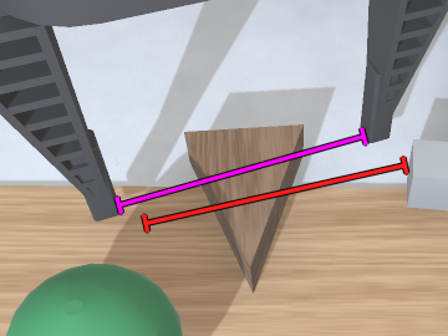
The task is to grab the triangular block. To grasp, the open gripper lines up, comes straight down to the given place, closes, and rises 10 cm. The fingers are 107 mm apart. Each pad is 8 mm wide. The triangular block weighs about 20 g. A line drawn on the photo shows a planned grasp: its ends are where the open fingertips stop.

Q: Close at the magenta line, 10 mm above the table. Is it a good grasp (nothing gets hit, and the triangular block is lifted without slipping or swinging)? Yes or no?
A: Yes
